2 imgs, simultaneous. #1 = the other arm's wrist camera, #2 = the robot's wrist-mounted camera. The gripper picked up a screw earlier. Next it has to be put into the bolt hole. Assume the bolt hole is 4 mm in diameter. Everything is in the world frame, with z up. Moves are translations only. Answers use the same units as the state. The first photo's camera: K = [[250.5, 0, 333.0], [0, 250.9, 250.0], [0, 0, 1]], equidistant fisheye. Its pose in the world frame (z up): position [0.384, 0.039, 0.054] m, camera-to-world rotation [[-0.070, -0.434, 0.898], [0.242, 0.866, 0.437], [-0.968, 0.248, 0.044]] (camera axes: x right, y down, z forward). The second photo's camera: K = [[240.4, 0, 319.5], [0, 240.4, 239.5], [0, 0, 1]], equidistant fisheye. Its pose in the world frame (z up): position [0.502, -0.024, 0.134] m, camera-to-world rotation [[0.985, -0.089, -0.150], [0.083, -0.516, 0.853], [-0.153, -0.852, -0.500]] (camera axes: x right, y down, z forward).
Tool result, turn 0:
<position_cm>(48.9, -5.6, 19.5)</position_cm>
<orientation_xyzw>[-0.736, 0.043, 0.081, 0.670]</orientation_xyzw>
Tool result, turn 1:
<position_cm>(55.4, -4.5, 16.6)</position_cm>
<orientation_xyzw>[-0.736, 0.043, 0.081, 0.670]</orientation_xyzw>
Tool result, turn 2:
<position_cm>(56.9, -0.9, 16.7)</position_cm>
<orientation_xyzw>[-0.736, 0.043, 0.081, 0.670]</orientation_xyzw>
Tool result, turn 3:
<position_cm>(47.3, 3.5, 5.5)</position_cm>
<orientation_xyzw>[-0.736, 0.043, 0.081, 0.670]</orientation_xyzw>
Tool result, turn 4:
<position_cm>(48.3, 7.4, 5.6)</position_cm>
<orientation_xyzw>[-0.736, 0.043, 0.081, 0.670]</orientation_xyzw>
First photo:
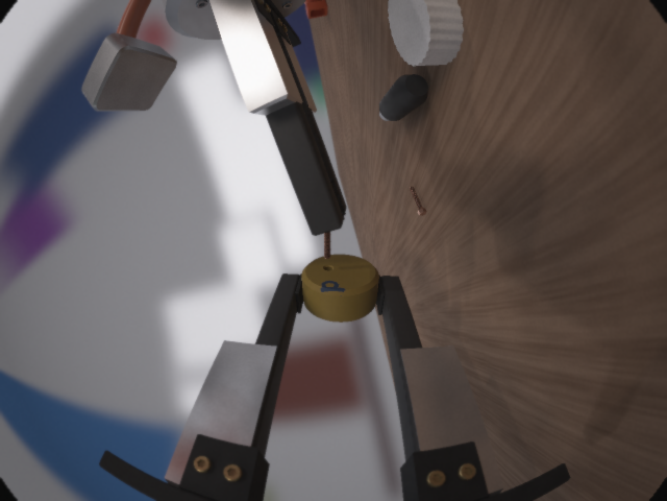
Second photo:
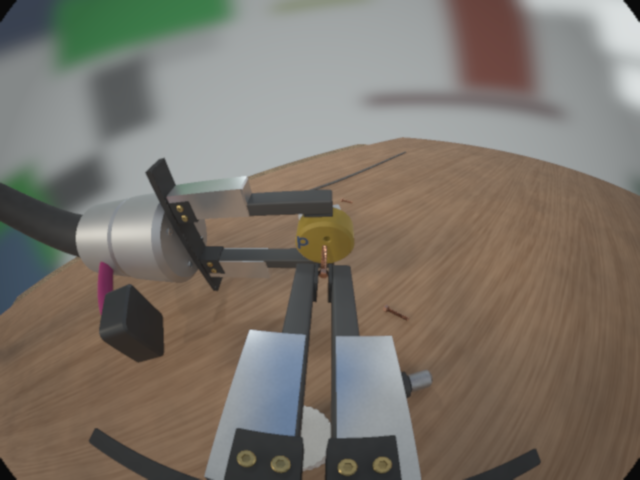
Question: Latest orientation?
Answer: [-0.736, 0.043, 0.081, 0.670]
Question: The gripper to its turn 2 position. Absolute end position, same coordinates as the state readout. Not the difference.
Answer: (56.9, -0.9, 16.7)
